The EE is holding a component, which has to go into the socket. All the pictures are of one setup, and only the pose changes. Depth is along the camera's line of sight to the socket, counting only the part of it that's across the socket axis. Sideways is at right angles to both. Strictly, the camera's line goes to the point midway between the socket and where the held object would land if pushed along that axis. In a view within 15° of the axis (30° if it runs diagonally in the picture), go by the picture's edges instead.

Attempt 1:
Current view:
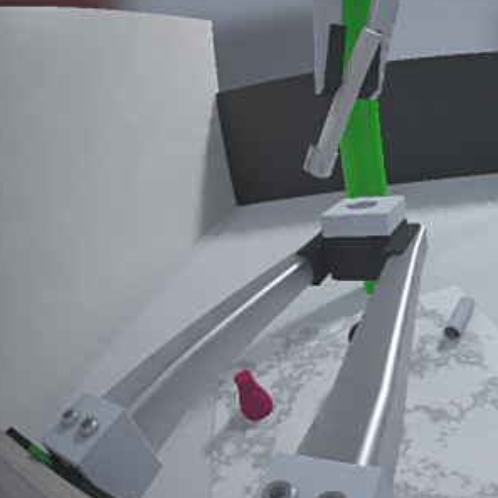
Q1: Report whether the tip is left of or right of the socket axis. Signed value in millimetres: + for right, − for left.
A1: -14.4

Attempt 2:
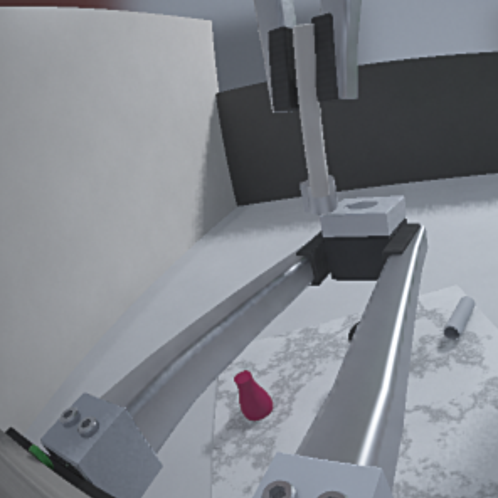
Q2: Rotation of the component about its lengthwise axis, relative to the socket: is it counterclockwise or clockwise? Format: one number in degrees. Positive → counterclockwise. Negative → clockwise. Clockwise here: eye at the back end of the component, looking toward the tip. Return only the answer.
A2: 25
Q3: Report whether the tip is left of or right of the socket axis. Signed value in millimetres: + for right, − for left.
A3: -13.1

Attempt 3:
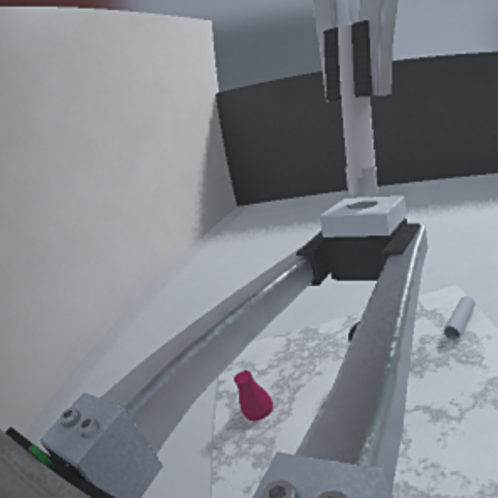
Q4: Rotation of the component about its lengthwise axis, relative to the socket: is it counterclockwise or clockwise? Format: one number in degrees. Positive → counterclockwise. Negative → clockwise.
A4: -15
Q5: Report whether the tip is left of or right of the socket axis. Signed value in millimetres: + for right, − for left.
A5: 1.1

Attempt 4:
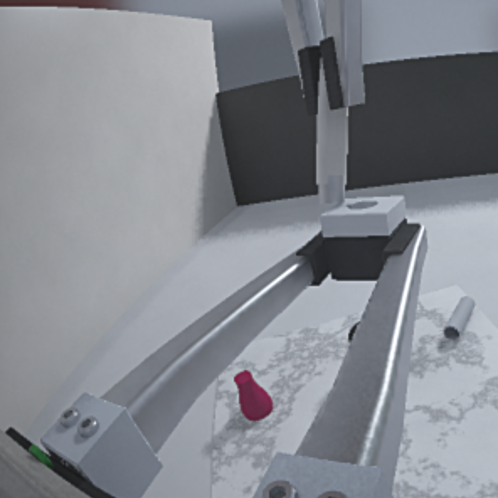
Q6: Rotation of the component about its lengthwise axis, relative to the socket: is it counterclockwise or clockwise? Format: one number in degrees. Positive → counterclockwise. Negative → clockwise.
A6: -29
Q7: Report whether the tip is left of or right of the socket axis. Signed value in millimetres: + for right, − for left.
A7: -10.6

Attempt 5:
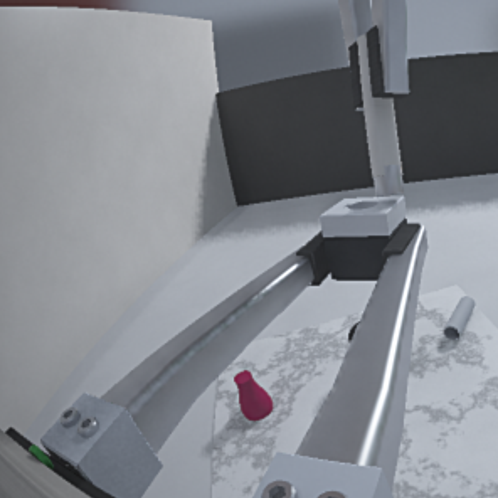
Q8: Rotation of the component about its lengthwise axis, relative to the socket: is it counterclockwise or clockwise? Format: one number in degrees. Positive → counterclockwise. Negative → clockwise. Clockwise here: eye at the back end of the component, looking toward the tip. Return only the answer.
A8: -28
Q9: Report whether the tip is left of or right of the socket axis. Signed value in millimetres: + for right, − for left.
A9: 9.9

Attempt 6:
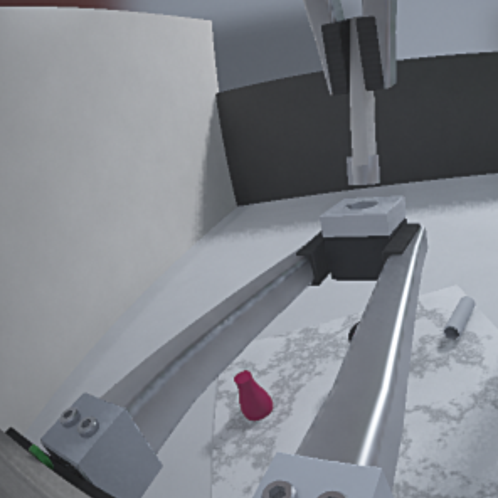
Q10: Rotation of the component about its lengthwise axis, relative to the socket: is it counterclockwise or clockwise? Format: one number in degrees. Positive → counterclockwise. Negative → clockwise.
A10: 0
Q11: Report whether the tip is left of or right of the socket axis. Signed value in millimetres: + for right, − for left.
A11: 2.1

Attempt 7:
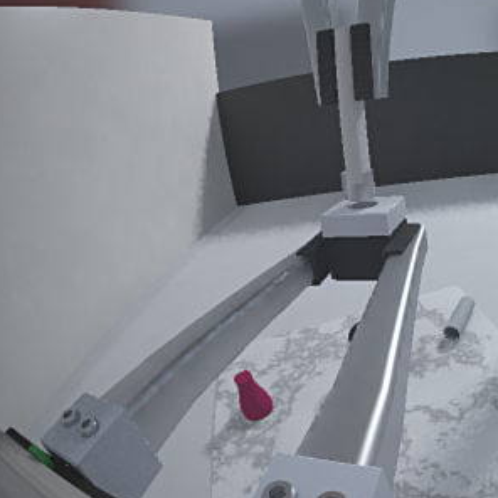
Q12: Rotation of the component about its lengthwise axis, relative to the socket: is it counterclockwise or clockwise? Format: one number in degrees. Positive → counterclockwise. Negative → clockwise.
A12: 0
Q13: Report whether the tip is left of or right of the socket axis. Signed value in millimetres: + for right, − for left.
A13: 0.0

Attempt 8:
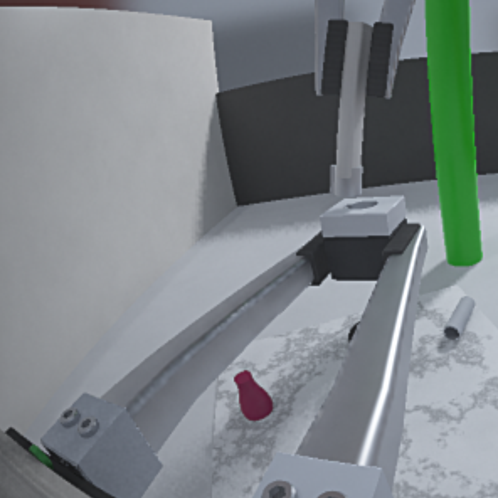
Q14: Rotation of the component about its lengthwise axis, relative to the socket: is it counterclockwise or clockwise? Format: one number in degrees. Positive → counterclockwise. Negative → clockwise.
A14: -1
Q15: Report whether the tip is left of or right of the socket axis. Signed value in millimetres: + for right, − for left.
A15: -4.7
